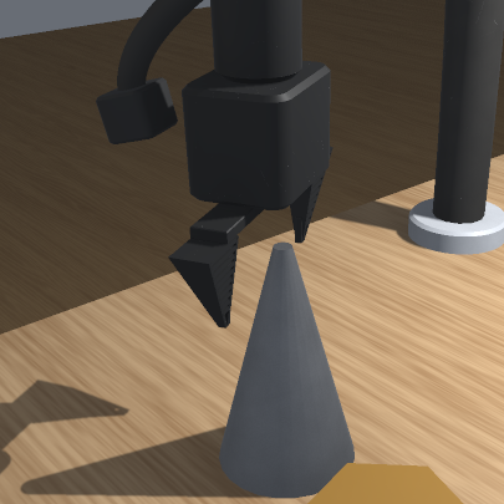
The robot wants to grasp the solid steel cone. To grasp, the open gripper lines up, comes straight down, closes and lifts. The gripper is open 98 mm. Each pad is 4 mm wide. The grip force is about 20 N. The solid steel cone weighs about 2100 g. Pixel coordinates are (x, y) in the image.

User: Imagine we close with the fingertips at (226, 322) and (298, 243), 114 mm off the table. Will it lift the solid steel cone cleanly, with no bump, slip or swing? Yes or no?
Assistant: No
